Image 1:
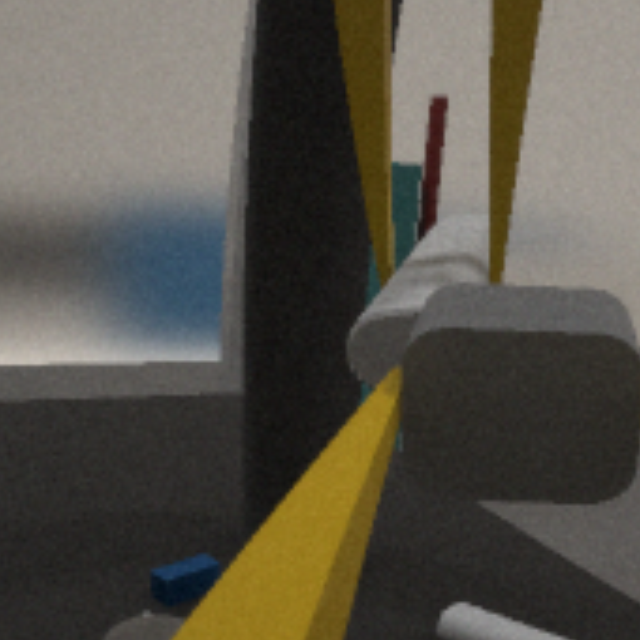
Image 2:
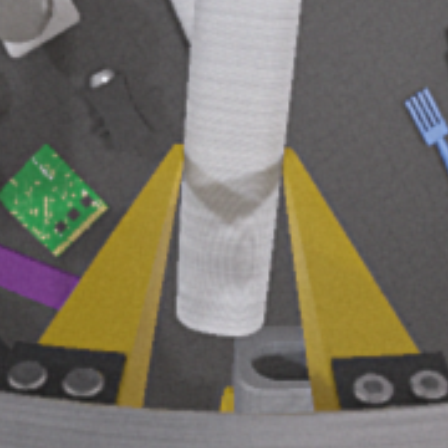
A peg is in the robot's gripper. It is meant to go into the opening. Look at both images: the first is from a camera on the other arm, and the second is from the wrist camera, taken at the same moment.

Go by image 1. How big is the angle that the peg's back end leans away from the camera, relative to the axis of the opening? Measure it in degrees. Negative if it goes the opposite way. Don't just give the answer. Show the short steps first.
Leading end at (404, 352)
50 mm back along its center line: (437, 294)
If it were straight, that would be at (430, 287)
The difference has a component of 5.1 px away from the camera
At about 3.35 px/mm, that's 5.1 / 3.35 = 1.5 mm
Its back end leans asin(1.5 / 50) = 2° that way, so its leading end points toward the camera
Answer: 2
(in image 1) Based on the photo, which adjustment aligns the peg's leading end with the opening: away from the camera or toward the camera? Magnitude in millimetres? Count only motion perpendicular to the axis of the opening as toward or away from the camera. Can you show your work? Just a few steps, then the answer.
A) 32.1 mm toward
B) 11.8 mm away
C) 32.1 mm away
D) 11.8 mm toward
Image 1: leading end at (404, 352), opening at (511, 351)
Image 2: leading end at (219, 318), opening at (293, 360)
Let g be the gap along the axis, d the offset away from image 1's camera, and s the offset to the right in image 1
s ≈ -22.9 mm
In image 1 it looks -2.5 mm out along the axis: 0.37 g - 0.92 d - 0.15 s = -2.5
In image 2 it looks 10.9 mm out along the axis: 0.74 g + 0.62 d + 0.27 s = 10.9
Solving: g = 13.2 mm, d = 11.8 mm
Answer: D
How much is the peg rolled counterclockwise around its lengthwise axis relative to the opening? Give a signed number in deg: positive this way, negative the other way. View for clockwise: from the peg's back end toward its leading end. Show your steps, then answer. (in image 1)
Across its leading end, its midline runs from (351, 358) to (459, 345)
Matched to the opening, that would run from (349, 349) to (460, 355)
So it's rolled about 10° clockwise
Answer: -10
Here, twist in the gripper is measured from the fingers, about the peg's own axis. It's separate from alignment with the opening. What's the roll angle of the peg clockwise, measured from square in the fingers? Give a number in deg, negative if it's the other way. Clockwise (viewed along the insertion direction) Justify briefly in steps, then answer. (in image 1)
Across its leading end, its midline runs from (351, 358) to (459, 345)
Square in the fingers, that would run from (349, 350) to (460, 353)
So it's rolled about 9° clockwise
Answer: 9
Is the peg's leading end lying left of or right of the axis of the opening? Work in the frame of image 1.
Left
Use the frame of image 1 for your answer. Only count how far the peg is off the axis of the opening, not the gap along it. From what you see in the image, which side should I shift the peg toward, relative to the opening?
The right
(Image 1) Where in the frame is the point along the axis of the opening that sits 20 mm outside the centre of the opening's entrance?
(514, 319)
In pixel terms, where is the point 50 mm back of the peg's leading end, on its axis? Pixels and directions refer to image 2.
(230, 181)
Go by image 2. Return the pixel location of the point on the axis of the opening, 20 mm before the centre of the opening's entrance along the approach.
(298, 315)
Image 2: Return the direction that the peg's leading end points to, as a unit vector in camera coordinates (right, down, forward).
[-0.10, 0.96, 0.25]
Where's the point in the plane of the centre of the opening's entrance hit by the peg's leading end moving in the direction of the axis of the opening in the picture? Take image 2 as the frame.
(219, 347)
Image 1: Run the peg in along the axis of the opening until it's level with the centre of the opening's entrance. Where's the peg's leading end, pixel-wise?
(395, 375)
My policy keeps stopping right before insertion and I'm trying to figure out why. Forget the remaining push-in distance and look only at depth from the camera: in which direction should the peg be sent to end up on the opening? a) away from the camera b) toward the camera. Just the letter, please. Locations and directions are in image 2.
b
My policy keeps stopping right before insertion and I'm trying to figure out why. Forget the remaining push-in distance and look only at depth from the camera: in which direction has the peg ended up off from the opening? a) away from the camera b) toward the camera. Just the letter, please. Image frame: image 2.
a
